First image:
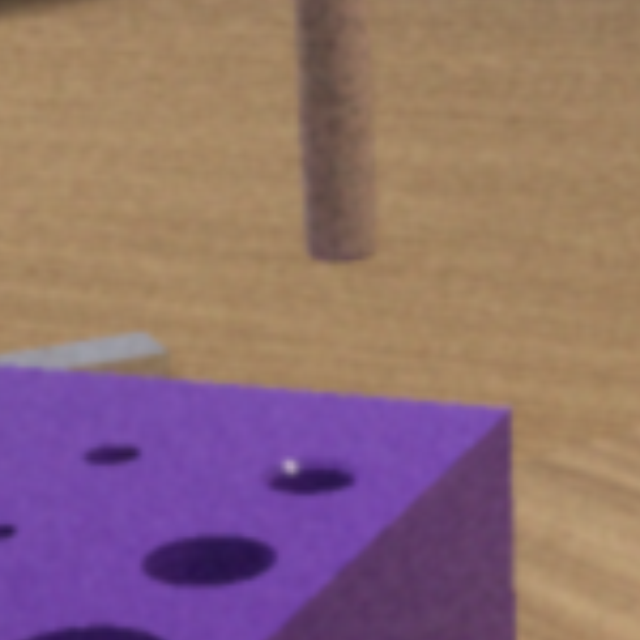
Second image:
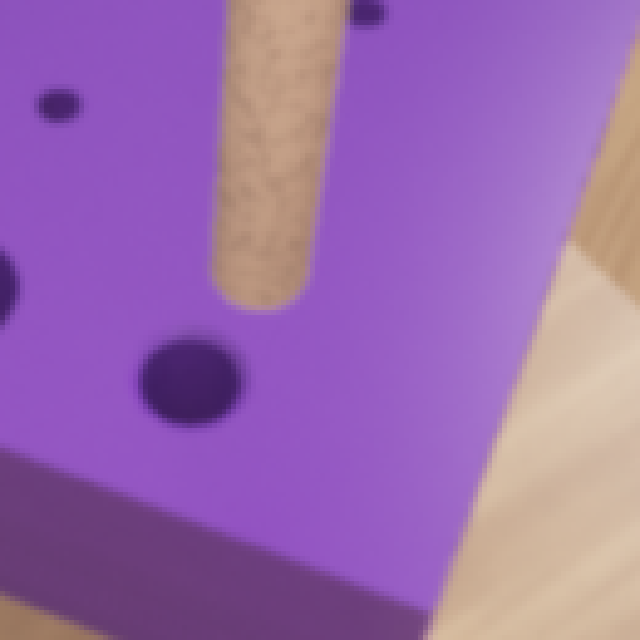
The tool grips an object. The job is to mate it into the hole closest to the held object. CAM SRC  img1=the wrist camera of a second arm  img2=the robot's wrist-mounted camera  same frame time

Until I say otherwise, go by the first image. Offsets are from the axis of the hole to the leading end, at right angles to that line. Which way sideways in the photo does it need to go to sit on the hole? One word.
left
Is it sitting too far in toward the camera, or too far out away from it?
Too far out away from it
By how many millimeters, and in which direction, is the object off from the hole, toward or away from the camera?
6 mm away from the camera
